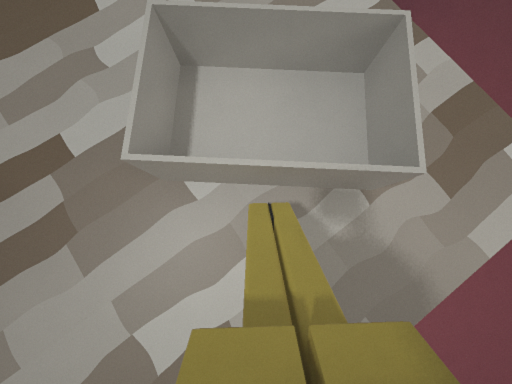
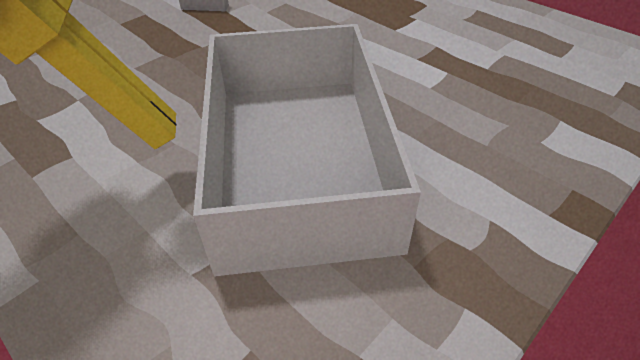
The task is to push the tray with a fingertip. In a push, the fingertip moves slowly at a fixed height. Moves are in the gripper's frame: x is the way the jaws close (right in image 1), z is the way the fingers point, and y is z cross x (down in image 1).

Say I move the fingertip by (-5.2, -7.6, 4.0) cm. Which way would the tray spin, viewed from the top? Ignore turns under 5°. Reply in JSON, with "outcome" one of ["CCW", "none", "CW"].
{"outcome": "CW"}
